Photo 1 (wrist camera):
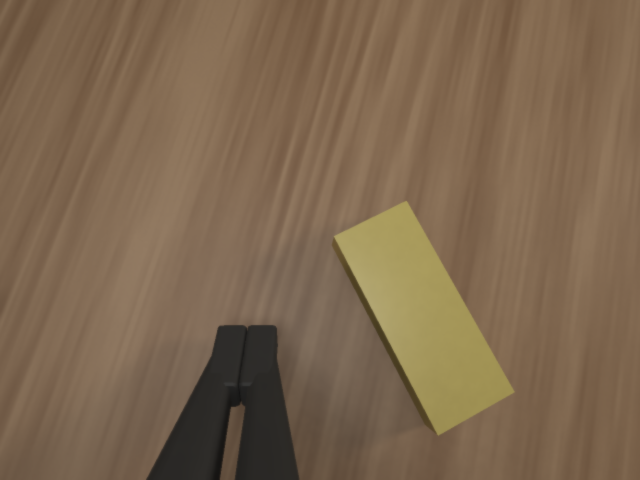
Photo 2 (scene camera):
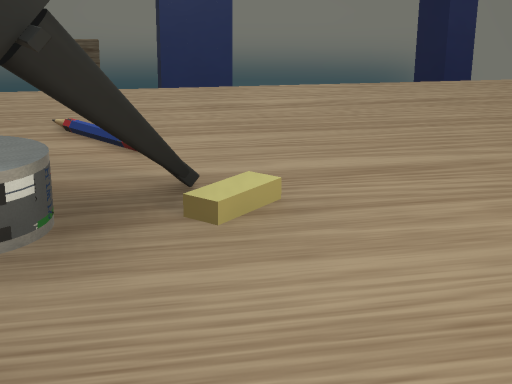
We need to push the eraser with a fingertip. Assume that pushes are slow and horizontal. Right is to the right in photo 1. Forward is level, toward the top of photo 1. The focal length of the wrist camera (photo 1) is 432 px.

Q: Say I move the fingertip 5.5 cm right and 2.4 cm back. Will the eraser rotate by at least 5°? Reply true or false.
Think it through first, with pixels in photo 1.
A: The push goes from [248, 335] to [463, 433].
In photo 1, it goes mostly right.
The center of mass is at [415, 312].
The push's line passes below the center of mass.
Pushing right, below the center of mass, turns it counterclockwise.
Answer: true
